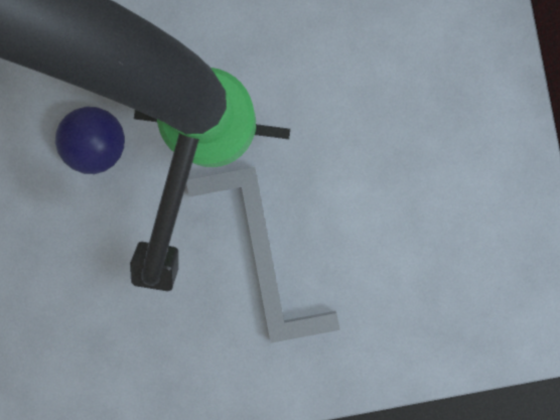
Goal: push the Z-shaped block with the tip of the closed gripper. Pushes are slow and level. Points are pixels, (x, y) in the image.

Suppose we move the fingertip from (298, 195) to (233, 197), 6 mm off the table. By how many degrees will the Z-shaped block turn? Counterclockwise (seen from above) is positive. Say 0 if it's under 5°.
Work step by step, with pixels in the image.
In the image, it goes mostly left.
The center of mass is at (263, 254).
The push's line passes above the center of mass.
Pushing left, above the center of mass, turns it counterclockwise.
Answer: 18
